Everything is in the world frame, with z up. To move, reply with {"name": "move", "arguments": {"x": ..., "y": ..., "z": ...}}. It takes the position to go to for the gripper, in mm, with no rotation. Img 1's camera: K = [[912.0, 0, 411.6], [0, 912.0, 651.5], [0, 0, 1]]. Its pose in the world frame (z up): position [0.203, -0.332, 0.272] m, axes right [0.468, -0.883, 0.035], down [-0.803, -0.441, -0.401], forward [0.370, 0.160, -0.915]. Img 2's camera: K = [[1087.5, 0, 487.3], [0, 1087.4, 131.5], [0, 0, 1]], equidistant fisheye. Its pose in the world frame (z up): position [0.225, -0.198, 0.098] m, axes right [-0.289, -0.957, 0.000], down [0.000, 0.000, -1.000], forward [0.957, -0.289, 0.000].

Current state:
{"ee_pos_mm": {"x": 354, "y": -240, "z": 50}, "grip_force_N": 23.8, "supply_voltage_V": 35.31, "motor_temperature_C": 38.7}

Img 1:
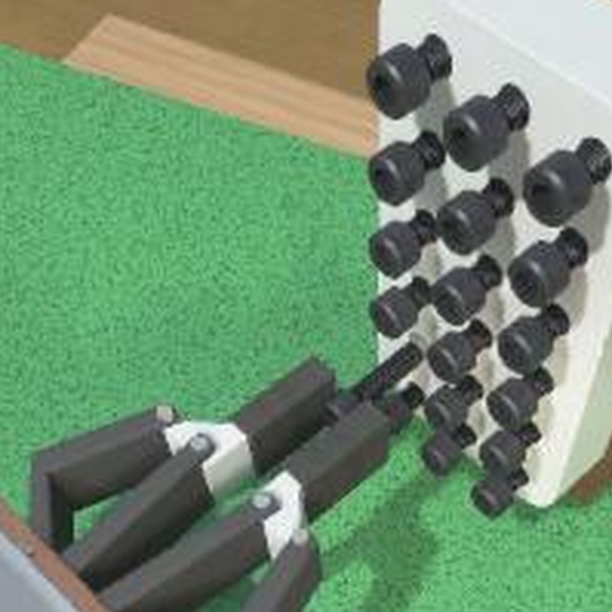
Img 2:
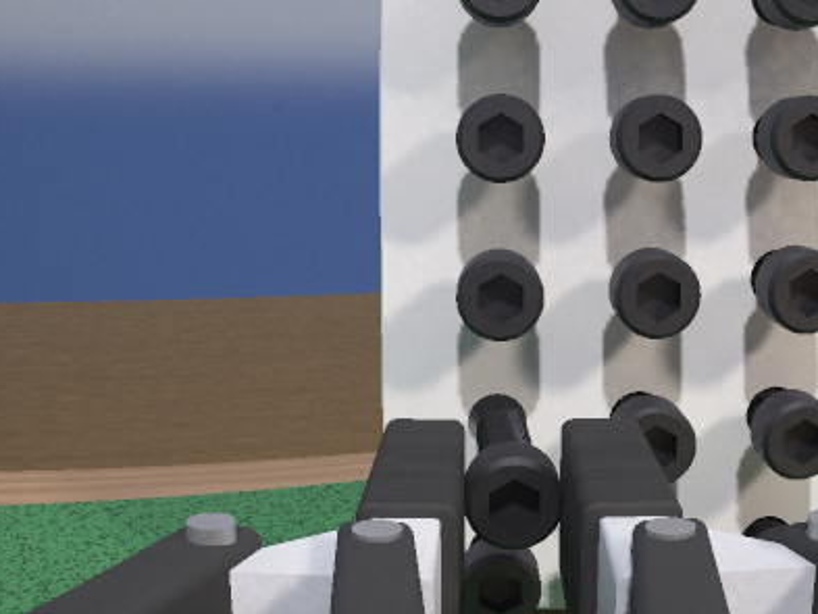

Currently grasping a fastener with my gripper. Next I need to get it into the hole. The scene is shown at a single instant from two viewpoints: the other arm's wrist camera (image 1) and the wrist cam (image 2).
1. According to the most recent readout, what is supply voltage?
35.31 V
